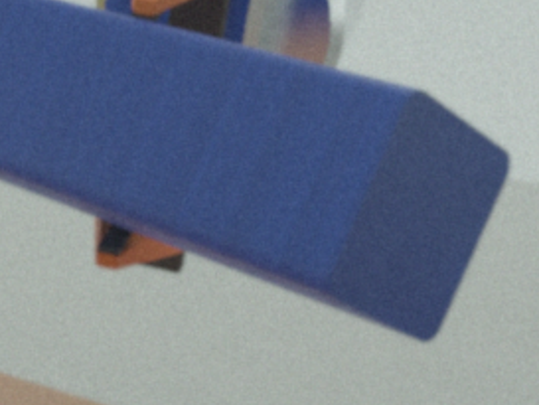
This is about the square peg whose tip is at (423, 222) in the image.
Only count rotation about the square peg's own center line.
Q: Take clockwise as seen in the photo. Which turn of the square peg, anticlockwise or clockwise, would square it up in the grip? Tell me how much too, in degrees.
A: 26.8° anticlockwise
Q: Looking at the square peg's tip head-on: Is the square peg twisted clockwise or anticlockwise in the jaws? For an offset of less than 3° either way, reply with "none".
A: clockwise
